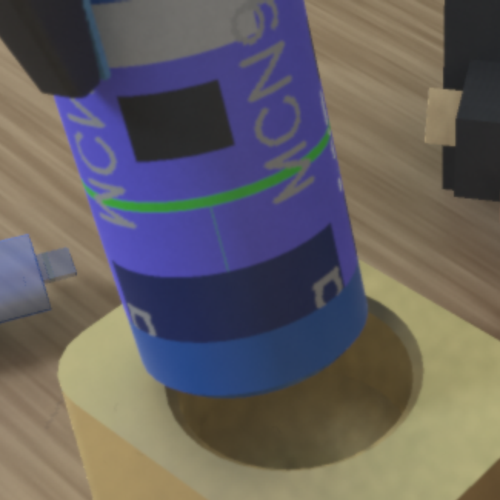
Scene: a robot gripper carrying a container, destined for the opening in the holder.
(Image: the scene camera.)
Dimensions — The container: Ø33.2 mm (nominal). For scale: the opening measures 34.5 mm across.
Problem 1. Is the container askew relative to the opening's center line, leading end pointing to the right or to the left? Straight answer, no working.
Right

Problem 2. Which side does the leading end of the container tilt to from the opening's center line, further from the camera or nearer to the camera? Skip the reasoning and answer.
Nearer

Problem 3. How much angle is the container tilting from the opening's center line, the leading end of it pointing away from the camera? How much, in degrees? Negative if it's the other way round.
-14

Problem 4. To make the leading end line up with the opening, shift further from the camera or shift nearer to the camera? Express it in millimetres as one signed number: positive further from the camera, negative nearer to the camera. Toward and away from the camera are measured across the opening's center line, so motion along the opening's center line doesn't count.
-3.4

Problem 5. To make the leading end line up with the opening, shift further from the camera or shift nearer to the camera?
Nearer

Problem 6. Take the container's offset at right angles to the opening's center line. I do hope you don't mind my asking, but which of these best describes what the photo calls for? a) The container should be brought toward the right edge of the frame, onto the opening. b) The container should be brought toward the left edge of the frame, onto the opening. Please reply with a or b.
a
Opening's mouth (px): (295, 370)
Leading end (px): (257, 338)
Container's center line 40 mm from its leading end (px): (187, 80)
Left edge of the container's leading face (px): (158, 360)
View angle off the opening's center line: 43°
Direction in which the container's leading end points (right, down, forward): [0.14, 0.81, 0.57]
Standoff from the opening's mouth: 4.0 mm
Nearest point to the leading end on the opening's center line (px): (293, 351)
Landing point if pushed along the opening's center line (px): (260, 358)
